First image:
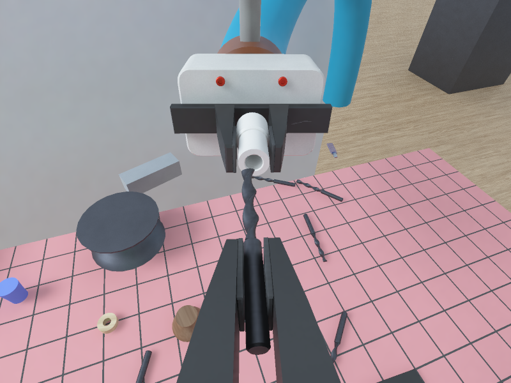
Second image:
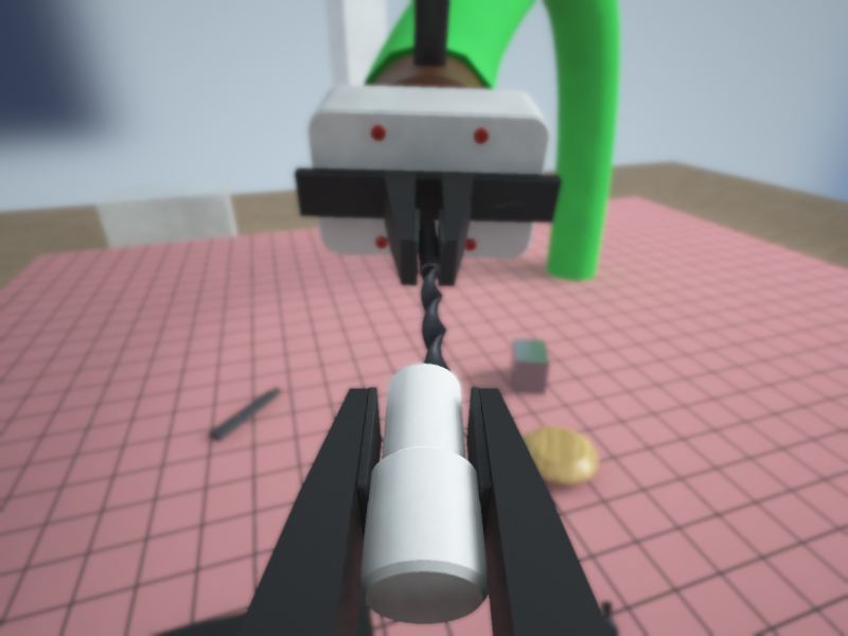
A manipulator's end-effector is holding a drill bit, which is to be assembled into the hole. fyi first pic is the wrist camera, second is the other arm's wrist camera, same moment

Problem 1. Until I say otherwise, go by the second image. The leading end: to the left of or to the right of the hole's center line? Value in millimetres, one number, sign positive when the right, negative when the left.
3
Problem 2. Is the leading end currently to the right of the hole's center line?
Yes
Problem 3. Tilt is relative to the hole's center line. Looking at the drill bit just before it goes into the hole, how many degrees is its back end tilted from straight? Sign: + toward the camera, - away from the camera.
-2°
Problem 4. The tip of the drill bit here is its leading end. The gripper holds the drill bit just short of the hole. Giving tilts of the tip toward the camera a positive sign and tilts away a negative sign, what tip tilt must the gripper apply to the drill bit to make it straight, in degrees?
-2°
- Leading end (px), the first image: (248, 170)
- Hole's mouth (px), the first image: (253, 162)
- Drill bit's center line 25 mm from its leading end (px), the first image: (250, 211)
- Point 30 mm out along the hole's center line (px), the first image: (256, 207)
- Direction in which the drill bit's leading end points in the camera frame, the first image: [-0.05, -0.63, 0.77]
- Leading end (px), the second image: (437, 370)
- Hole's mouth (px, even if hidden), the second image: (423, 390)
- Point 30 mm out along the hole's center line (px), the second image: (423, 301)
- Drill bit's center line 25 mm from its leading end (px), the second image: (432, 302)
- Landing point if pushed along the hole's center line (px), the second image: (437, 391)
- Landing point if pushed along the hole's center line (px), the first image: (247, 163)
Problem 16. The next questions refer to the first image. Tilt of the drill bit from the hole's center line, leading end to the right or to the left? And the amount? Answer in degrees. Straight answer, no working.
1 deg left
